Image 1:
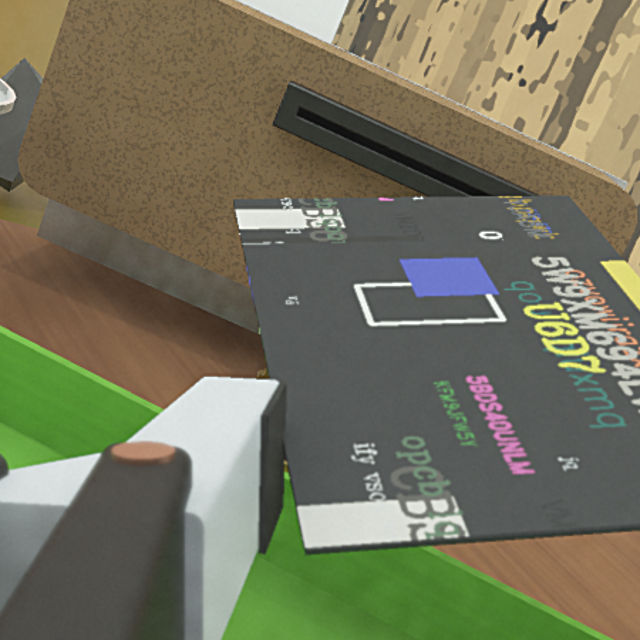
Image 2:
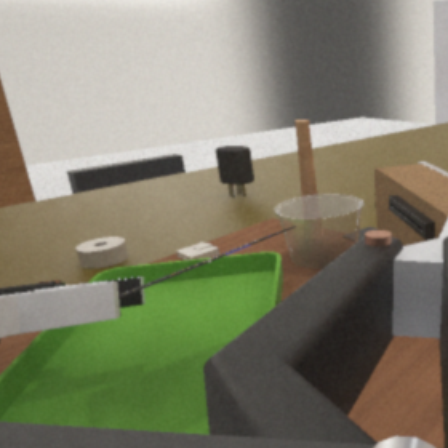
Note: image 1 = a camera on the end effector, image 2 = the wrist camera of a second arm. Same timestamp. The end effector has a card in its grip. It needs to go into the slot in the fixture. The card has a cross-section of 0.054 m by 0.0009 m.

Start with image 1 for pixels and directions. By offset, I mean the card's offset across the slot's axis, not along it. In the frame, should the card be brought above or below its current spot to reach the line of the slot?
Below

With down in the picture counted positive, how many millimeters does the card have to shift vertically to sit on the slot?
1.3 mm

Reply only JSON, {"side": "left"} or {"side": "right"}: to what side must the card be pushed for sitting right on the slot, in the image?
{"side": "left"}

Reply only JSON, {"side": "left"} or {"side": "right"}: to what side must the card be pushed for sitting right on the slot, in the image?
{"side": "left"}

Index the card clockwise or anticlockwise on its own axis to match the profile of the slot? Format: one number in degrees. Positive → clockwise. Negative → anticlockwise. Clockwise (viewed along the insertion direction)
21

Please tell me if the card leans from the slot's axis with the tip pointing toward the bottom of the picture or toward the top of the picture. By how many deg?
15 degrees up

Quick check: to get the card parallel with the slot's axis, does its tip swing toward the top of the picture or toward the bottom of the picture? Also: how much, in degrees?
15 degrees down

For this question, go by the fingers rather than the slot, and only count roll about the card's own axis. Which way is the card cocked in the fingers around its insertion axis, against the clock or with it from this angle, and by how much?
With the clock, 2°

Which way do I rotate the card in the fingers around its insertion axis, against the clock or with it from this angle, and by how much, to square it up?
Against the clock, 2°

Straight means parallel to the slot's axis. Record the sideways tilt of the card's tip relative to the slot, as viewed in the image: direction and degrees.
Left, 14°

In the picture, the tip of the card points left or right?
left

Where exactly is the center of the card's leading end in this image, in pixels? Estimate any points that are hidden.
[405, 199]

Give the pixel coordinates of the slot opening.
[412, 164]

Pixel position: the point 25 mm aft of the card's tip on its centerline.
[441, 265]

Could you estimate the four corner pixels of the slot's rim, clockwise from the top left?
[301, 108], [524, 211], [521, 219], [298, 116]

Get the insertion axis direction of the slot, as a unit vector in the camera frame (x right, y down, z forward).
[0.05, -0.30, 0.95]

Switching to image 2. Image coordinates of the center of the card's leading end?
[277, 232]

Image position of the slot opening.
[405, 216]

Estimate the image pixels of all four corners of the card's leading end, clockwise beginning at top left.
[262, 237], [294, 225], [295, 227], [263, 238]

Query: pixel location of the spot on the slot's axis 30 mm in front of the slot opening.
[357, 223]

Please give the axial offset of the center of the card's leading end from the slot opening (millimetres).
74.1

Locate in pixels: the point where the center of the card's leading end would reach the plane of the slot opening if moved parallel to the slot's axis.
[405, 213]

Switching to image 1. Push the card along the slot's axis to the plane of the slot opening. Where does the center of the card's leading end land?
[420, 158]

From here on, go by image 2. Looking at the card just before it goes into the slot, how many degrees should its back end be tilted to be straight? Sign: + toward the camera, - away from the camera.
-16°

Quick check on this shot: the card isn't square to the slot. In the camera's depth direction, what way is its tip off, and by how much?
Away from the camera, 16°
